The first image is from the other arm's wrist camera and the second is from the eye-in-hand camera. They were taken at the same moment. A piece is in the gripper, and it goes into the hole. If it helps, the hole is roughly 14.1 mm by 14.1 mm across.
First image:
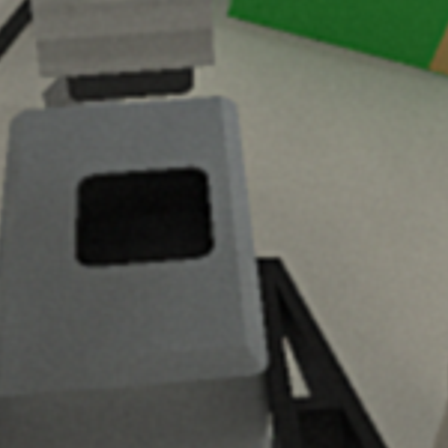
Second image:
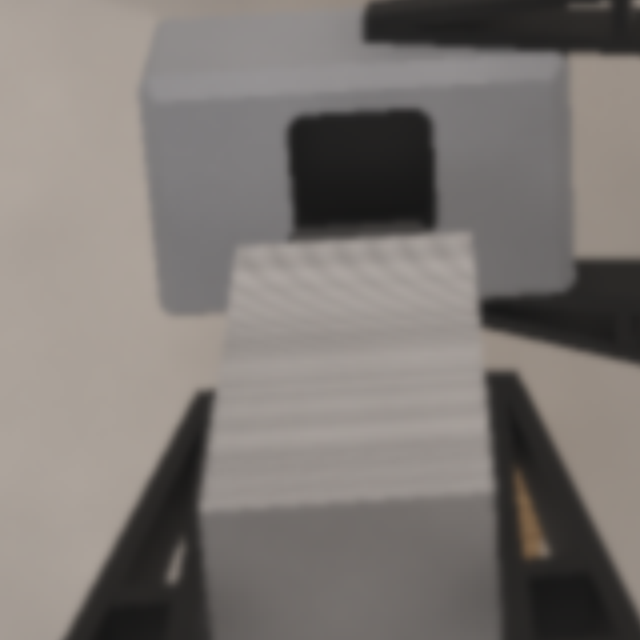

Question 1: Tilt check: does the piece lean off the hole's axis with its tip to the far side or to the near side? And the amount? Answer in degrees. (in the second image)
0 deg

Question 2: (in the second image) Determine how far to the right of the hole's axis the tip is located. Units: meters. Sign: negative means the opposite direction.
0.0000
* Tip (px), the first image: (131, 63)
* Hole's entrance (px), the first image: (143, 214)
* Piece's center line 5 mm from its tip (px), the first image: (127, 22)
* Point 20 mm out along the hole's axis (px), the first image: (131, 63)
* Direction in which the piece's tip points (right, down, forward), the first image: [0.03, 0.88, 0.47]
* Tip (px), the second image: (360, 282)
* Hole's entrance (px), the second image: (362, 176)
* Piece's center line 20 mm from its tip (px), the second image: (358, 414)
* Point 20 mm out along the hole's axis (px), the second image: (360, 282)
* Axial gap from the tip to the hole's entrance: 0.0201 m
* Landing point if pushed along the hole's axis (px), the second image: (362, 176)
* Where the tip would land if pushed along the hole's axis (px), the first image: (143, 214)
